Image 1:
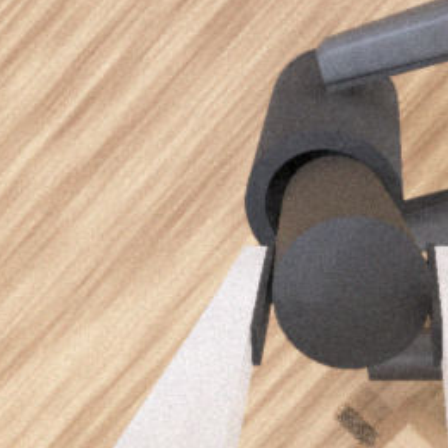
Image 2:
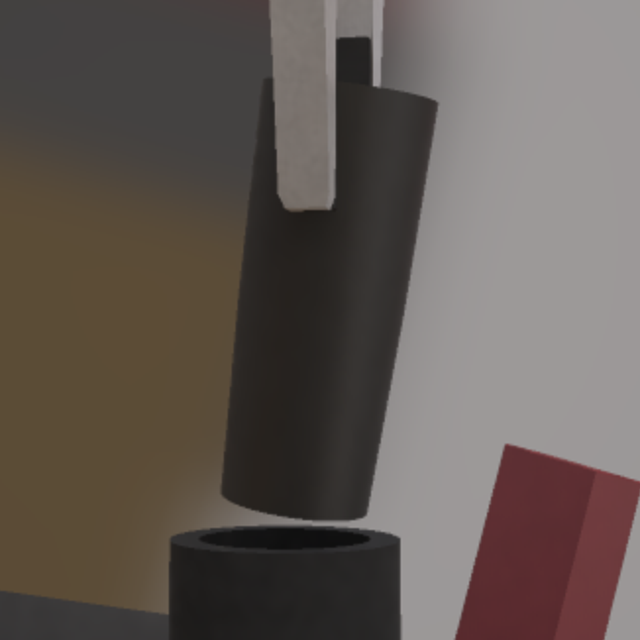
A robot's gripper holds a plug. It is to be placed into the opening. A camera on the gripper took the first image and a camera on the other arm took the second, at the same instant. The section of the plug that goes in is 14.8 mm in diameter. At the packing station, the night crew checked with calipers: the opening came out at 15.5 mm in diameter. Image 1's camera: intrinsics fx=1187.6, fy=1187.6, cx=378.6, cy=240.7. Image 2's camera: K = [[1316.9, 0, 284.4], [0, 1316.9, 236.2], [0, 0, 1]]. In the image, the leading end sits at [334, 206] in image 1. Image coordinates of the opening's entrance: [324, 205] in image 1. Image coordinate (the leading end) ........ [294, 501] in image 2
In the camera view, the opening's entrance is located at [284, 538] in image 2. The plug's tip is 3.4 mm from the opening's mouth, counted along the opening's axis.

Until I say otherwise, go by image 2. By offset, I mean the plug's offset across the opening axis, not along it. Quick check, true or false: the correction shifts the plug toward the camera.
False
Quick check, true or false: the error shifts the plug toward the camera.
True
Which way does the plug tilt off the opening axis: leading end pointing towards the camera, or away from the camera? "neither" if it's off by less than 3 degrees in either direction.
away
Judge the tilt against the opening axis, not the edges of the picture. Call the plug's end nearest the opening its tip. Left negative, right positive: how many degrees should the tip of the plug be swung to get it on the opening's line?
8°
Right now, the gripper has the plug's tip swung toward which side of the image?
Left
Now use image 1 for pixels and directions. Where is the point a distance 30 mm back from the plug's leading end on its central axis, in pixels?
[348, 274]
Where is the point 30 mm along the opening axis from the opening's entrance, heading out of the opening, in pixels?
[312, 313]
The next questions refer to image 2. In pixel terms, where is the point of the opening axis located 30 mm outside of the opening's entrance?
[284, 206]
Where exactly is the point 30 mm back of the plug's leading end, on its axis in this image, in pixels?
[340, 166]
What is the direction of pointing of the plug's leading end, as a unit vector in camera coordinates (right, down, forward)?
[-0.14, 0.99, 0.02]
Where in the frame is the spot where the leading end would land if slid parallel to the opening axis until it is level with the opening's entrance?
[294, 540]
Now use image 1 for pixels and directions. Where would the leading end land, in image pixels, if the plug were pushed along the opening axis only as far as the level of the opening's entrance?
[335, 196]
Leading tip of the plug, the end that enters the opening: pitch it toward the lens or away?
Toward the lens
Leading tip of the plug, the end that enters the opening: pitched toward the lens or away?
Away
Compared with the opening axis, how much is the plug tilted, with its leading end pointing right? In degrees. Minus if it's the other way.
-4
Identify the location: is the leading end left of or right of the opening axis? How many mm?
right, 1.3 mm
